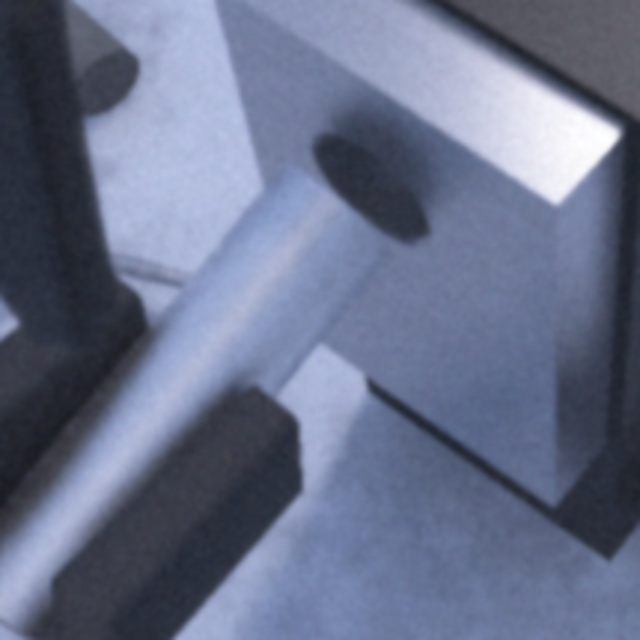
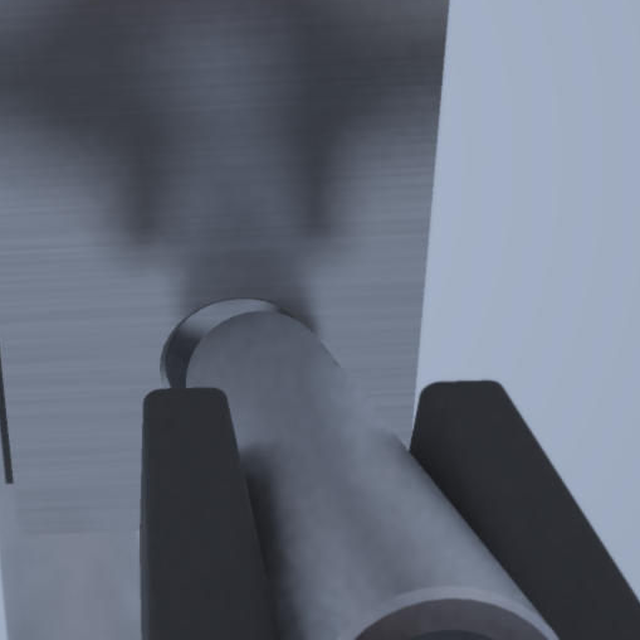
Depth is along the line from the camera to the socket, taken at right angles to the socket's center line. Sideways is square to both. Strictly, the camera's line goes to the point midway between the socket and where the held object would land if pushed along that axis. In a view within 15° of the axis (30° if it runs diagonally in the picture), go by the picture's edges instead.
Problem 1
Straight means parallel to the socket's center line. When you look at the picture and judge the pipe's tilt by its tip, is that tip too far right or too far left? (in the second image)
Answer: The tip is too far left.

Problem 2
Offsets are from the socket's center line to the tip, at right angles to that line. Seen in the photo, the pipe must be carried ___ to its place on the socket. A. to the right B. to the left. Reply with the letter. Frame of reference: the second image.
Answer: B

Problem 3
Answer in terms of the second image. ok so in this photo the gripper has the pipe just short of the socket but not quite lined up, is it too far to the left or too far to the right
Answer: too far to the right

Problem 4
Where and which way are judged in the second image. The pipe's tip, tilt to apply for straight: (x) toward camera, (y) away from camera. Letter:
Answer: x

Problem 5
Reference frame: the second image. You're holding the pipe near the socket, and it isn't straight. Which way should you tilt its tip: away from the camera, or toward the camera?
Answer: toward
